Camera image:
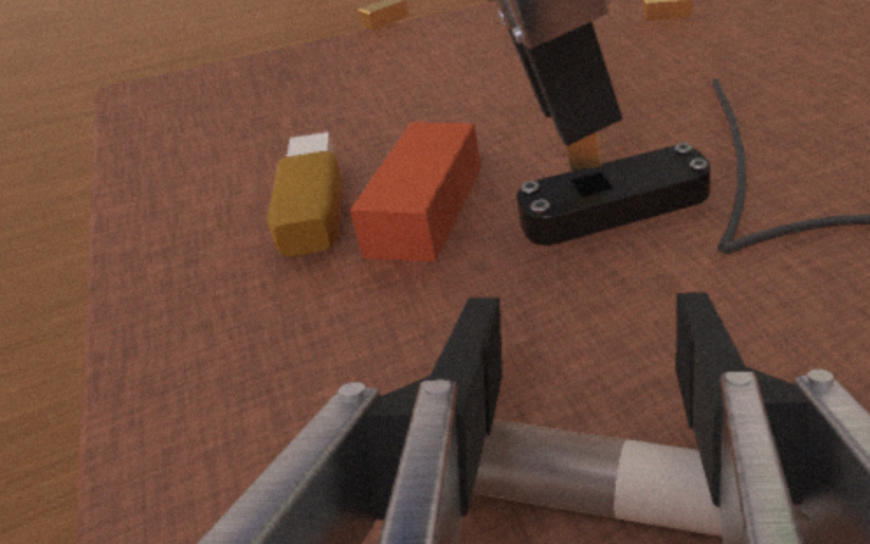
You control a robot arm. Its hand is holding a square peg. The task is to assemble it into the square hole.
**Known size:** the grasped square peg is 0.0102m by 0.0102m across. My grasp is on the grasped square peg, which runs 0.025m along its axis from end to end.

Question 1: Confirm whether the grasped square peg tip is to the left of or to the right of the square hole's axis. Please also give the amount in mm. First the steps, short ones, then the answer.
Tip at (586, 161), square hole at (592, 184)
Gap along the axis ≈ 5.0 mm
Pushed straight in, it lands at (586, 173)
Its miss has a component of 4.6 px left
Scale that way ≈ 2.89 px/mm
Offset = 4.6 / 2.89 = 1.6 mm
Final answer: Left, 1.6 mm
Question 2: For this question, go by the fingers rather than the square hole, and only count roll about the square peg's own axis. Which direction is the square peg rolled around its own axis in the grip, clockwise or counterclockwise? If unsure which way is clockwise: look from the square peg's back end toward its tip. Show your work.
Across its tip, its midline runs from (573, 163) to (598, 160)
Square in the fingers, that would run from (574, 165) to (597, 157)
So it's rolled about 21° clockwise
Final answer: Clockwise
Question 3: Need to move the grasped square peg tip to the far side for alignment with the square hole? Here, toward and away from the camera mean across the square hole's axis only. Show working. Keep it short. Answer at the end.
Tip at (586, 161), square hole at (592, 184)
Gap along the axis ≈ 5.0 mm
Pushed straight in, it lands at (586, 173)
Its miss has a component of 11.3 px to the far side
Scale that way ≈ 1.6 px/mm
Offset = 11.3 / 1.6 = 7.1 mm
Final answer: No
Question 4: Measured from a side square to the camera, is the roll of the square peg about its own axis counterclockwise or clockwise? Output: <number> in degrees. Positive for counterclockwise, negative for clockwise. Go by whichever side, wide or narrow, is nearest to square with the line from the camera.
-6
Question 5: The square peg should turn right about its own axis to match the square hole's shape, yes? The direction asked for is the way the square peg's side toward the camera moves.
Yes
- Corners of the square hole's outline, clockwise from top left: (570, 180), (601, 172), (614, 189), (582, 197)
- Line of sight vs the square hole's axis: 56°
